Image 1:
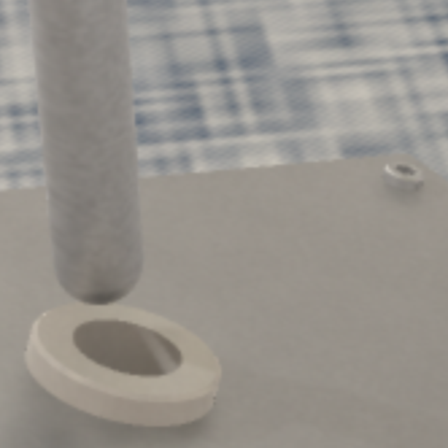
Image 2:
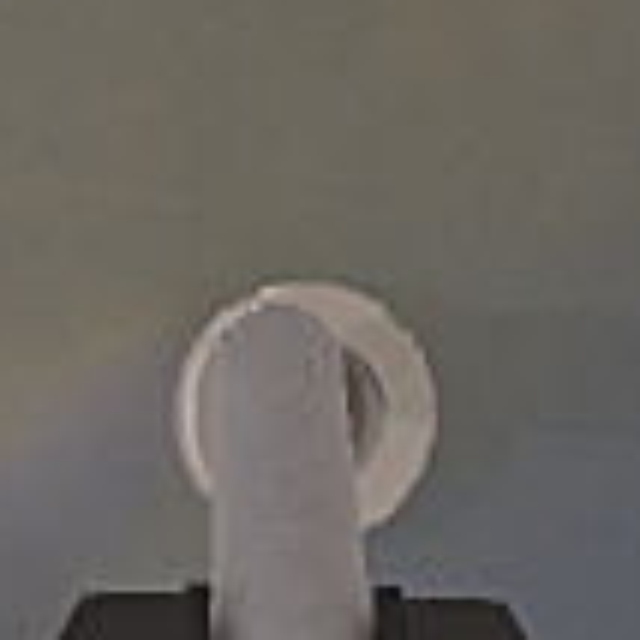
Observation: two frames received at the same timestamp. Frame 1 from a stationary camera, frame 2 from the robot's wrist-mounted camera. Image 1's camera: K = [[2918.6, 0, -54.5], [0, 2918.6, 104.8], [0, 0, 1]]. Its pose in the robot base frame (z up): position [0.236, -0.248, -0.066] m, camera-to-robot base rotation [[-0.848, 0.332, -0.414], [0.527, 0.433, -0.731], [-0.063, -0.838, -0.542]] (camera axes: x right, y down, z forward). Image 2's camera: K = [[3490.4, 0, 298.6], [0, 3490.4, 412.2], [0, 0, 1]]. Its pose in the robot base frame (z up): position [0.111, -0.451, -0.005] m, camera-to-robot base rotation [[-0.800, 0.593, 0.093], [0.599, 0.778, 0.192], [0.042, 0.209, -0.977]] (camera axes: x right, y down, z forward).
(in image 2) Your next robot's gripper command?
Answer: Swing the grasped peg's back end 16.2° up in the image and 15.1° farther from the camera, pivoting on its leading end. Move the grasped peg 3.8 mm down in the image and 3.1 mm farther from the camera. Then guide it straight in.
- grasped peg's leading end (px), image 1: [101, 293]
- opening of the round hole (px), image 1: [127, 347]
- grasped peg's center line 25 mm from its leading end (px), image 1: [81, 54]
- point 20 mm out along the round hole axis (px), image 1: [183, 131]
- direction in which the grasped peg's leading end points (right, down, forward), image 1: [0.09, 0.79, 0.61]
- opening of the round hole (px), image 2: [313, 413]
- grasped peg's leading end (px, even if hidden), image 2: [277, 350]
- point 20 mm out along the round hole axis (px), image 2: [416, 419]
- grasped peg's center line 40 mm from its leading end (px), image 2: [287, 567]
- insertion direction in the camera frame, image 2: [-0.29, -0.02, 0.96]
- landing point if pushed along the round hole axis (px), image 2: [266, 350]
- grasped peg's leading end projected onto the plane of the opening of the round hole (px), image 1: [94, 318]
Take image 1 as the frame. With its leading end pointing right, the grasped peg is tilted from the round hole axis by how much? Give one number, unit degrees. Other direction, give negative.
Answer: +13.9
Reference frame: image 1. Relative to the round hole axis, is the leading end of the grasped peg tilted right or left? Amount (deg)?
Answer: right, 13.9°
